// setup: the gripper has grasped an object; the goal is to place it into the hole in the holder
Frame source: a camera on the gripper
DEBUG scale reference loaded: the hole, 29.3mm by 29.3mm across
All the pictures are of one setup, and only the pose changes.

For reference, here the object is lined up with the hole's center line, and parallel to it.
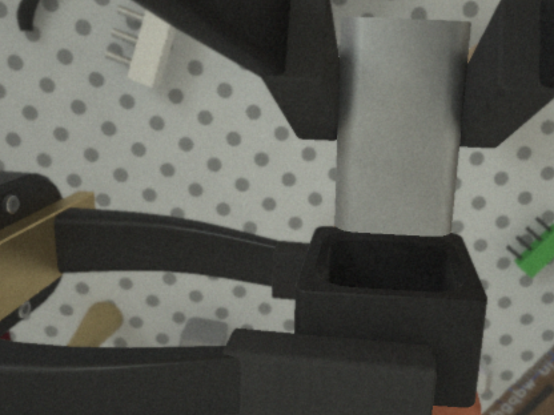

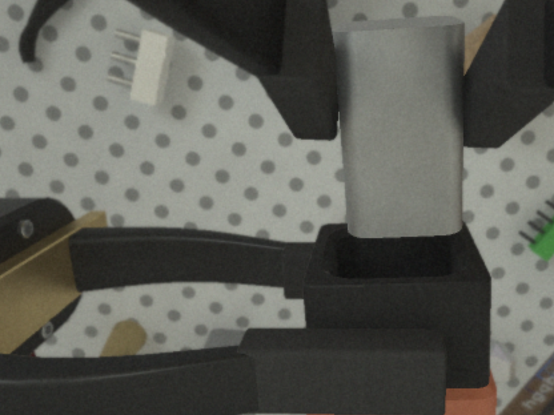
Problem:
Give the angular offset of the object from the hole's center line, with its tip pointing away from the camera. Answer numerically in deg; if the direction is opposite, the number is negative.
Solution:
6
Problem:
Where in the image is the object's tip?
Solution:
(403, 212)
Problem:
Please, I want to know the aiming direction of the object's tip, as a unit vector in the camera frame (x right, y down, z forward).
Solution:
[0.07, 0.93, 0.37]

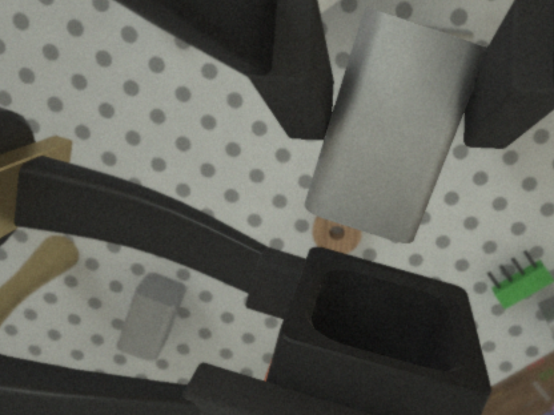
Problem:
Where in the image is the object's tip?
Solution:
(361, 208)
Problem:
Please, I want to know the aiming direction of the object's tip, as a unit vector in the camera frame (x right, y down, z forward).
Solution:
[-0.30, 0.90, 0.32]

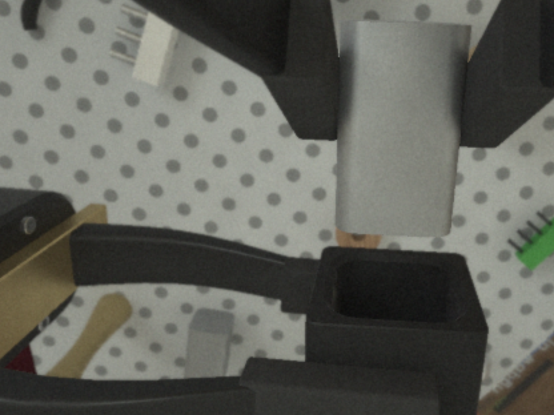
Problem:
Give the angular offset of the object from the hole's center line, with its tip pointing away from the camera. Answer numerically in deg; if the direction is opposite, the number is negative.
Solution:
0
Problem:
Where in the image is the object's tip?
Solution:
(392, 213)
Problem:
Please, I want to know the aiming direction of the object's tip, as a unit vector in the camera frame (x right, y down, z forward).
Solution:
[-0.04, 0.95, 0.32]

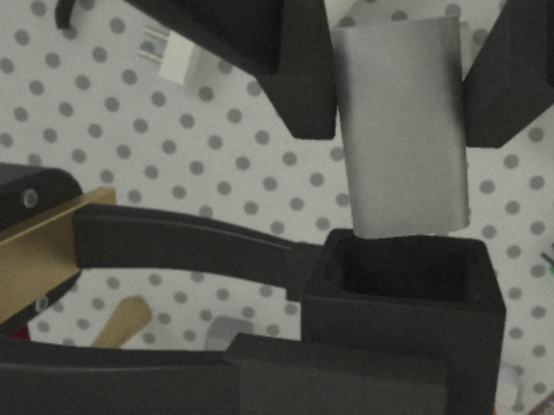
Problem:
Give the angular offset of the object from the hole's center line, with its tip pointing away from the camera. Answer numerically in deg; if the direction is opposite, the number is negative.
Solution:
3
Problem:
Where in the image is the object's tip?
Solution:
(409, 213)
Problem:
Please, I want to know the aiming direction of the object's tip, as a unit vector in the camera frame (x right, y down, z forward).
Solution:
[0.12, 0.94, 0.31]

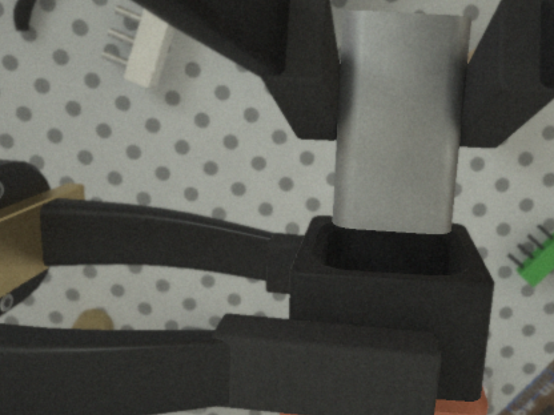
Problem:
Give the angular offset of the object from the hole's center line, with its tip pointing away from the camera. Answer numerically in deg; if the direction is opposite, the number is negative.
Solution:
-2
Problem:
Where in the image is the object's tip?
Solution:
(390, 216)
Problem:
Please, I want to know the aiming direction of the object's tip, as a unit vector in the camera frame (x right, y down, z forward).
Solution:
[-0.06, 0.98, 0.20]

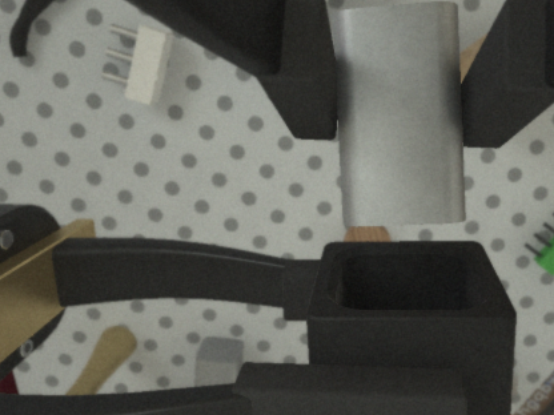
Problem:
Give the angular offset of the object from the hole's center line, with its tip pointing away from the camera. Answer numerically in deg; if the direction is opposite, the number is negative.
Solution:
-12
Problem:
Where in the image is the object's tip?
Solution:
(404, 217)
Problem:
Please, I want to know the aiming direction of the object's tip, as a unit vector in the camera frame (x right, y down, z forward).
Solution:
[0.05, 1.00, 0.06]

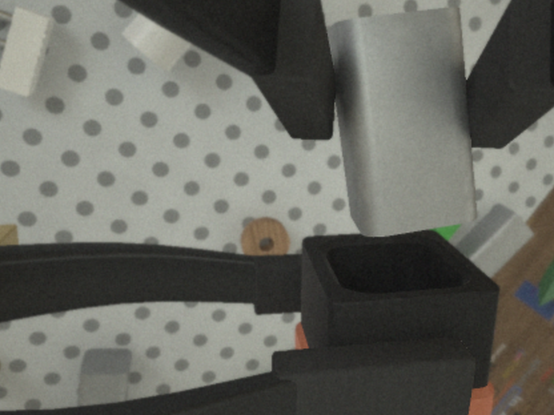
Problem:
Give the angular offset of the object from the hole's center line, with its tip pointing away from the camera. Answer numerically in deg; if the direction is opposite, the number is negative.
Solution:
-3
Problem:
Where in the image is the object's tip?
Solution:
(410, 215)
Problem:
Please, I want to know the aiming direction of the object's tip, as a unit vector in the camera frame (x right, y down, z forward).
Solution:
[0.13, 0.97, 0.20]
